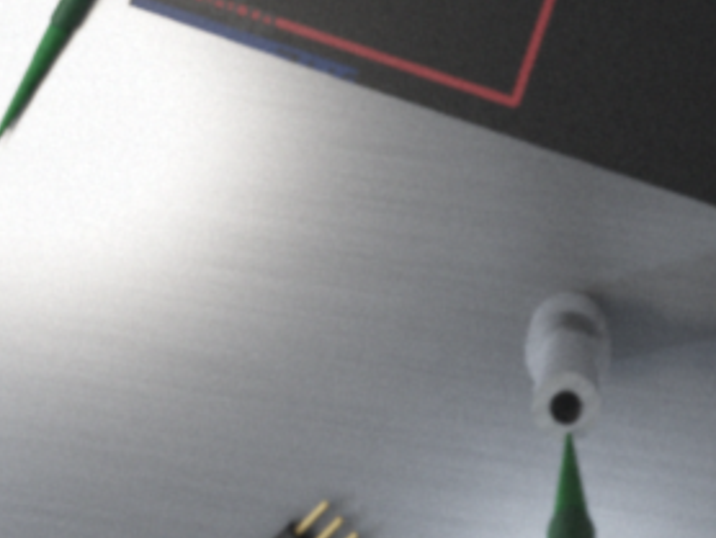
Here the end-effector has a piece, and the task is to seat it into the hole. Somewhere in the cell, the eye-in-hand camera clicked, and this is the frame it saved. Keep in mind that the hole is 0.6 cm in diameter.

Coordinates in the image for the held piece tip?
(568, 435)
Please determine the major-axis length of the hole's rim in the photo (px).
35 px
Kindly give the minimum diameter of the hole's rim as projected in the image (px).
34 px
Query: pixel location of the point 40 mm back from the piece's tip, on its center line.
(571, 521)
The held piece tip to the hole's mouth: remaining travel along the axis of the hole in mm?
Hard to tell when looking along the axis: probably 0 to 12 mm. A look from the side would settle it.
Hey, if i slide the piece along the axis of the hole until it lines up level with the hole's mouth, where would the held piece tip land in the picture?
(568, 432)
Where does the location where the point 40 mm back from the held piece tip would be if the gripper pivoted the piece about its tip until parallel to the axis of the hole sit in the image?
(567, 510)
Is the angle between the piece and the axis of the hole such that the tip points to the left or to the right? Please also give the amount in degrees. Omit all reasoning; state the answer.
Left, 0.8°
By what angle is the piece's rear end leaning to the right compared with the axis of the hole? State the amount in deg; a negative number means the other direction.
+0.8
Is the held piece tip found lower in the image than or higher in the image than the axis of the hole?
Lower
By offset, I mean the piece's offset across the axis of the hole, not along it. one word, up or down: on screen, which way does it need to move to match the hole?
up
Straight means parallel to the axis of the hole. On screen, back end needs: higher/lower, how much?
Higher, 2.2°
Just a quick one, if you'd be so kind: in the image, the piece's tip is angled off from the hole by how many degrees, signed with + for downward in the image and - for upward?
-2.2°
